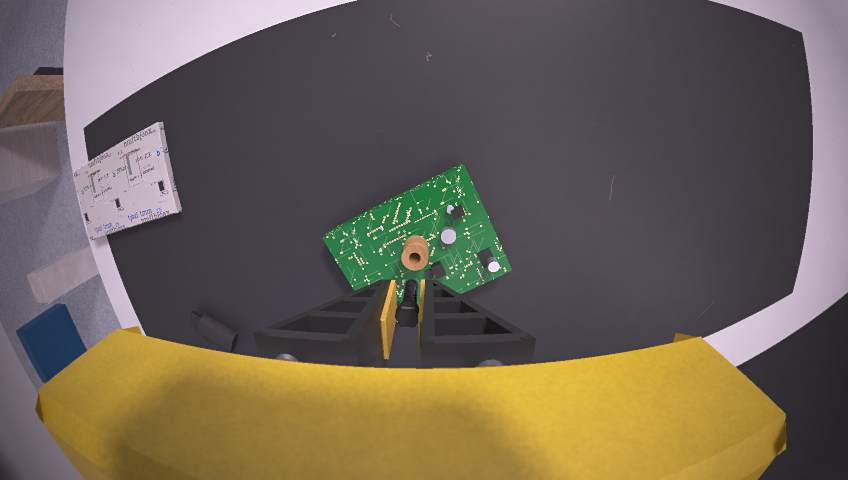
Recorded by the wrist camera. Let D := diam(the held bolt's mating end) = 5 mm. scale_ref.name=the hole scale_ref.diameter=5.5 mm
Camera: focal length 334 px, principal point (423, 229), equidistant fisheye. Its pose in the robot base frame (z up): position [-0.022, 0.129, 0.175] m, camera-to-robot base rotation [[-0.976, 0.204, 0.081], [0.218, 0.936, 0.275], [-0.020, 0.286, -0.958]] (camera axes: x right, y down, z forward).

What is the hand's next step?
It's lined up and straight, so guide it straight in.

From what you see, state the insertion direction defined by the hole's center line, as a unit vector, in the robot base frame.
[0.00, 0.00, -1.00]

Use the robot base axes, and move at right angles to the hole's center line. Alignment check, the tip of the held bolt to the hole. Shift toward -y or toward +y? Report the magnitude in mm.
0.1 mm +y

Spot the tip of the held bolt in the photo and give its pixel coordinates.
(411, 284)

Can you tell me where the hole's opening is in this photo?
(414, 258)

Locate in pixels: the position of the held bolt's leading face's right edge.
(418, 285)

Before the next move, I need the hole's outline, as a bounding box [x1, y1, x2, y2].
[408, 252, 420, 263]

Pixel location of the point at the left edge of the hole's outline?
(408, 257)

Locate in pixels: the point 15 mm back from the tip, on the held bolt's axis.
(409, 303)

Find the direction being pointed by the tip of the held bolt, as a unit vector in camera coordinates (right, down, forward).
[0.02, -0.28, 0.96]

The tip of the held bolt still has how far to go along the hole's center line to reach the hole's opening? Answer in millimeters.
28.2 mm

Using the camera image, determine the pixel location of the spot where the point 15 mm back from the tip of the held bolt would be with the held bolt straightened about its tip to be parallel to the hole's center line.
(409, 303)

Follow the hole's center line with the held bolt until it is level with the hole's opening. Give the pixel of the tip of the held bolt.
(414, 257)
